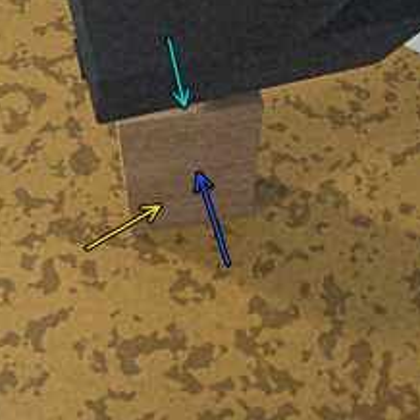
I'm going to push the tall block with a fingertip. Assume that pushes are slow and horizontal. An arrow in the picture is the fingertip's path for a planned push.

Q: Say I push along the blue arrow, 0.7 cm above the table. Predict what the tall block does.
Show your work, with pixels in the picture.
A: The push goes from (228, 264) to (199, 174).
In the picture, it goes mostly up.
The center of mass is at (185, 148). Projected to the push's height, it's at (186, 192).
The push's line passes right of the center of mass.
Pushing up, right of the center of mass, turns it counterclockwise.
Answer: It slides, and turns counterclockwise by about 30° (seen from above).
